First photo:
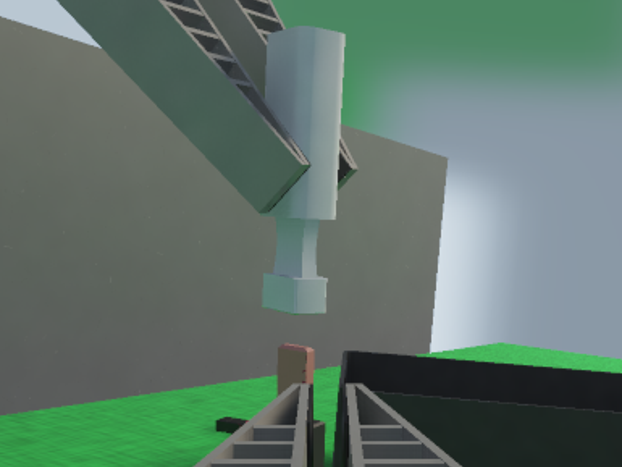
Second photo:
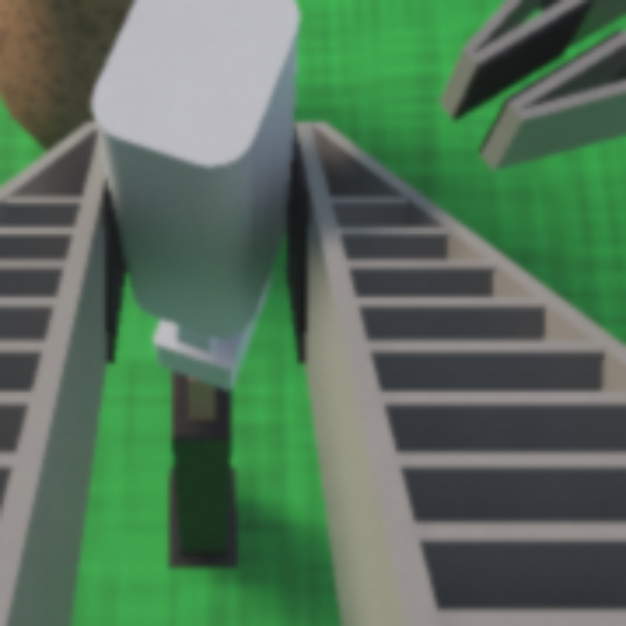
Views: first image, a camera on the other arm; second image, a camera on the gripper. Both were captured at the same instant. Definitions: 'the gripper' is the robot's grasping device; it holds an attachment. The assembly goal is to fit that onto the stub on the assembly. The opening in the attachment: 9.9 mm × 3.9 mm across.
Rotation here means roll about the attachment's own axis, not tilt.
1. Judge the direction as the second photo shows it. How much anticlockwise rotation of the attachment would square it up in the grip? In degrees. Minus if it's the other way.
21
